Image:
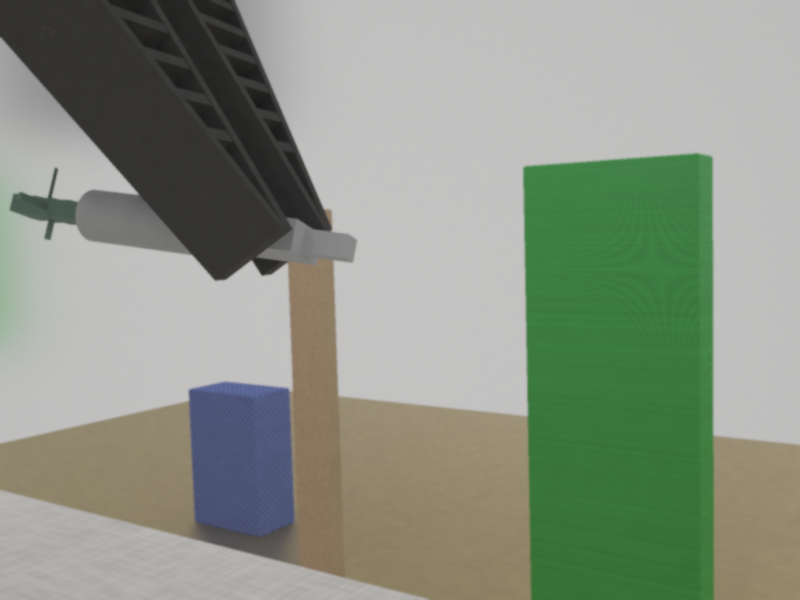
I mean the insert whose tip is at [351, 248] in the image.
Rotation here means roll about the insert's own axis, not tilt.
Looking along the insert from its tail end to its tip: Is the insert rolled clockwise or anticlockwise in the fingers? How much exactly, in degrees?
anticlockwise, 14 deg

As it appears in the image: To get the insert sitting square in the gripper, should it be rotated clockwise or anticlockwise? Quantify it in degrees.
anticlockwise, 14 deg
